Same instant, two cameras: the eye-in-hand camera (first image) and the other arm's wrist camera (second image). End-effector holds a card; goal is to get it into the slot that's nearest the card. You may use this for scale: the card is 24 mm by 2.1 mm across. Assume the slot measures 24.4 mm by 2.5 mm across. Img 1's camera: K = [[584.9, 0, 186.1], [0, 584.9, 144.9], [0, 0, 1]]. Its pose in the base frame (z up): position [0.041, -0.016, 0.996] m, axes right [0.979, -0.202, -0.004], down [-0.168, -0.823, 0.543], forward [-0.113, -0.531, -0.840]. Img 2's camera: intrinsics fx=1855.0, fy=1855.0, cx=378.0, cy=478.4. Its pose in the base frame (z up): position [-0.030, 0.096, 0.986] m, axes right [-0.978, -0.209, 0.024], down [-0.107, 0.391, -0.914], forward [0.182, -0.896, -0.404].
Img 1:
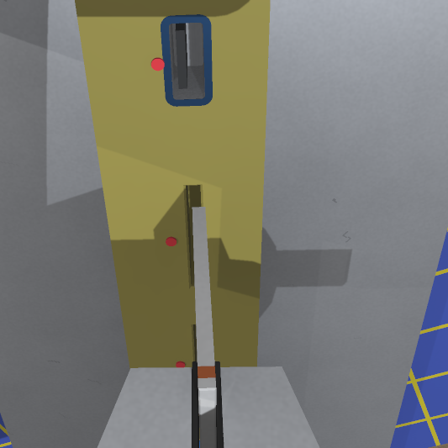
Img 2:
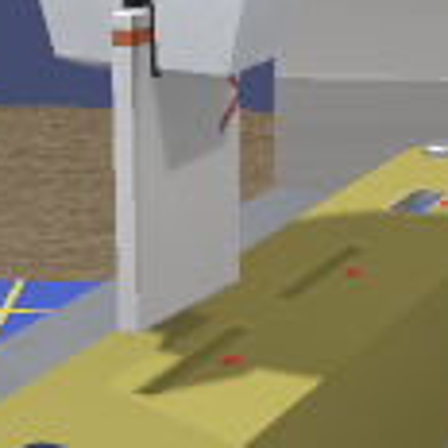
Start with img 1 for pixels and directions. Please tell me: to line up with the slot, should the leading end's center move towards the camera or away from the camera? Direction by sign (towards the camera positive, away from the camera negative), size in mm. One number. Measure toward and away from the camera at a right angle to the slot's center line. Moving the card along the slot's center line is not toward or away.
-1.3
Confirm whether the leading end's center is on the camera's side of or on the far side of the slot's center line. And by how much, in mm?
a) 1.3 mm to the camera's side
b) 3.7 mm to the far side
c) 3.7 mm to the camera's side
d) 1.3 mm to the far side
a
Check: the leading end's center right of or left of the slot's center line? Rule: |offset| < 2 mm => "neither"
neither
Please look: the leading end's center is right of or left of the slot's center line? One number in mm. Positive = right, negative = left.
0.7
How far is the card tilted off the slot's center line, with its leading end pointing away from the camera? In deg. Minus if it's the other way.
-3
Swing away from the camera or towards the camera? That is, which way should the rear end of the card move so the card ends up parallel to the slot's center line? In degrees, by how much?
towards, 3°
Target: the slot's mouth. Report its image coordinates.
(195, 240)
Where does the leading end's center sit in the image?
(199, 258)
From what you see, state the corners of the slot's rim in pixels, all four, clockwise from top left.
(185, 186), (200, 186), (204, 287), (191, 287)
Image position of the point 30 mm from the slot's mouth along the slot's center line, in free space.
(197, 386)
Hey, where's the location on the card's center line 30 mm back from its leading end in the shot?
(207, 428)
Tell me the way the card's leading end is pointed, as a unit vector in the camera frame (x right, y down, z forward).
[-0.01, -0.58, 0.81]
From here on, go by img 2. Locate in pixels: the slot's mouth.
(195, 356)
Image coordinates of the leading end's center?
(182, 305)
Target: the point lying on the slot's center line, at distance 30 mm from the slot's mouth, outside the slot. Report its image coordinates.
(190, 82)
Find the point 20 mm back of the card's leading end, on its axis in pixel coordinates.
(180, 119)
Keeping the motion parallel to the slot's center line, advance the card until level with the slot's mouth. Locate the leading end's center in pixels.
(183, 359)
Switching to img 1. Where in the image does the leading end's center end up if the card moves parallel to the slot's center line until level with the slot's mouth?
(199, 234)
